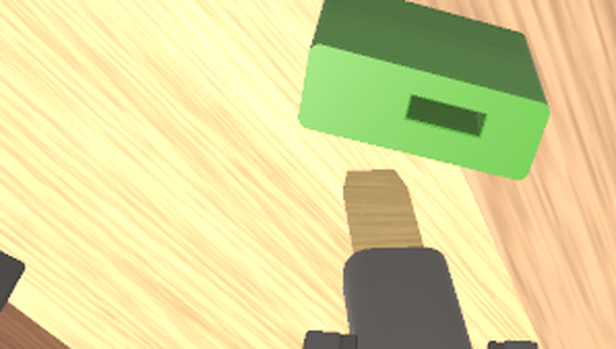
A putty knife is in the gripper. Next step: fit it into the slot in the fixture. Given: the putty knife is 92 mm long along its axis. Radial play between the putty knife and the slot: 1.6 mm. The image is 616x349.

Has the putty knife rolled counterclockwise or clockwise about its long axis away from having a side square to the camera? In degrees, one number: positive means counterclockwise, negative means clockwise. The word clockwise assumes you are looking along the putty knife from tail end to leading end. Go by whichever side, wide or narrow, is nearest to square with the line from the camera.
-14
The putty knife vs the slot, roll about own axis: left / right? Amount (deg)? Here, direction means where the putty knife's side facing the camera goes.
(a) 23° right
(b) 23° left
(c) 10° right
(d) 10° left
d
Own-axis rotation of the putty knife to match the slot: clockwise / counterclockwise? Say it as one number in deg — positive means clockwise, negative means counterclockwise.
+10
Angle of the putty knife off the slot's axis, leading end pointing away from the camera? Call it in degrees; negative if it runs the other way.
-7
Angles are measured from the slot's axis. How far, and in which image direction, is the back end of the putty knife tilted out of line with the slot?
9° to the right
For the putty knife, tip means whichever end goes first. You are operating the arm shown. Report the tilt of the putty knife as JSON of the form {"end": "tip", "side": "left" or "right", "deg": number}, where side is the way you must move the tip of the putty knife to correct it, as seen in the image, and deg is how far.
{"end": "tip", "side": "right", "deg": 9}
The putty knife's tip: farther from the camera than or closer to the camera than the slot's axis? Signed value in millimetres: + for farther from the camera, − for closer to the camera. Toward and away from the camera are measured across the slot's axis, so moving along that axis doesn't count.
+9.1
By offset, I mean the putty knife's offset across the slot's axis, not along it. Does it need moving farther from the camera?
No.
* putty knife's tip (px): (370, 171)
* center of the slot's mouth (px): (446, 116)
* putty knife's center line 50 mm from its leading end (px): (404, 321)
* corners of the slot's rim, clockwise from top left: (412, 95), (486, 115), (479, 137), (406, 118)
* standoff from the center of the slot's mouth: 8.6 mm
